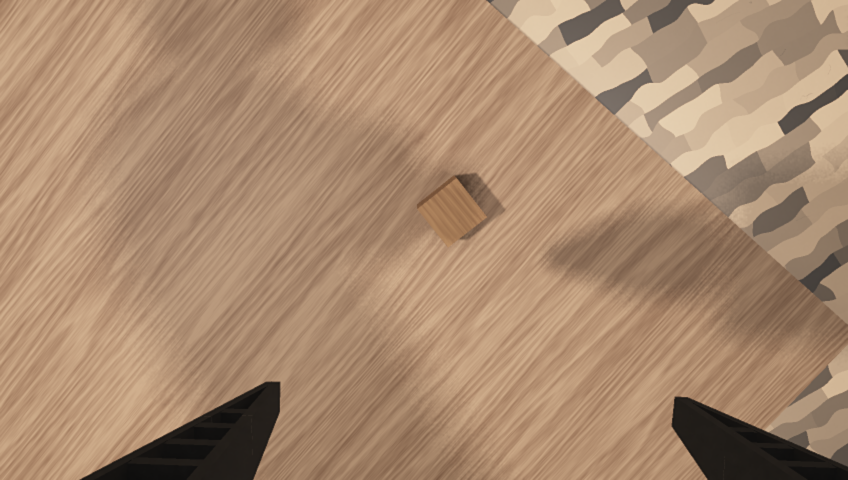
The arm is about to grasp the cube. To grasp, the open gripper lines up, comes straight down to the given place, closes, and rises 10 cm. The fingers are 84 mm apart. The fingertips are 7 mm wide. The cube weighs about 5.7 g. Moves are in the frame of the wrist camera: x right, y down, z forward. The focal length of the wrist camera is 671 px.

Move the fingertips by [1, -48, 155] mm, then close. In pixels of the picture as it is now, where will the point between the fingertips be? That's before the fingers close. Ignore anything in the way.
[451, 211]

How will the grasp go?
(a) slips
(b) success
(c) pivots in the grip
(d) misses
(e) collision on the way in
b

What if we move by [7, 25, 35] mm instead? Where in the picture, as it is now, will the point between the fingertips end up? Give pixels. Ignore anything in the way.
[492, 465]

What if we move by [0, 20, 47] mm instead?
[464, 433]

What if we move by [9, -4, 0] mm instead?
[518, 386]
